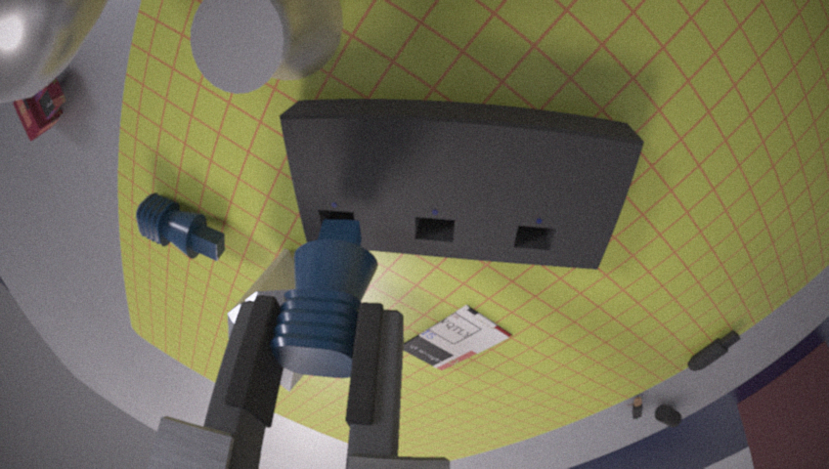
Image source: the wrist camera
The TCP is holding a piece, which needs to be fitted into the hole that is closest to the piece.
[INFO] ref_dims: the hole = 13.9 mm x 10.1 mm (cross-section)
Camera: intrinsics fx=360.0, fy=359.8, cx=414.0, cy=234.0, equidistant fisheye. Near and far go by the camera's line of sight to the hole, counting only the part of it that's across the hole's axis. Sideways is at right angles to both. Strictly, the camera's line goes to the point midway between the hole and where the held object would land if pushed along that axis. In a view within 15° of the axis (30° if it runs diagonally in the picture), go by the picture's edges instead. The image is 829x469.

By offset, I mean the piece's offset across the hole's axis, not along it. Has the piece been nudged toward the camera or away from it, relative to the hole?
Toward it
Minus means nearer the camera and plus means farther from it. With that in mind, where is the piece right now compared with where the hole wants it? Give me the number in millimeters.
-5.7 mm
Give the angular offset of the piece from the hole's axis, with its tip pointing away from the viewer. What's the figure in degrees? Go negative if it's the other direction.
-3
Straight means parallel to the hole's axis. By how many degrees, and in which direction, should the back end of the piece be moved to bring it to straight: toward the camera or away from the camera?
3°, toward the camera
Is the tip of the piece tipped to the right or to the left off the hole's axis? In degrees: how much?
left, 9°
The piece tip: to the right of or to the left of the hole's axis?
right
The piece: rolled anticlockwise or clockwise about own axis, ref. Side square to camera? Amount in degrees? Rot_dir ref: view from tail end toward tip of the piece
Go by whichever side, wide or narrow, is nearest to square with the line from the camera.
anticlockwise, 17°
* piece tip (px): [343, 228]
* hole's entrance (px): [337, 221]
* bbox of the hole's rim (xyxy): [317, 209, 356, 234]
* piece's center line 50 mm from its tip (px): [314, 363]
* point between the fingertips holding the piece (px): [323, 317]
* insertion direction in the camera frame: [0.14, -0.62, 0.77]
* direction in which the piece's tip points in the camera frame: [0.03, -0.71, 0.70]
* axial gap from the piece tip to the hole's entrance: 8.2 mm
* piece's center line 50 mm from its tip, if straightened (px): [289, 350]
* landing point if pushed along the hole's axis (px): [349, 214]
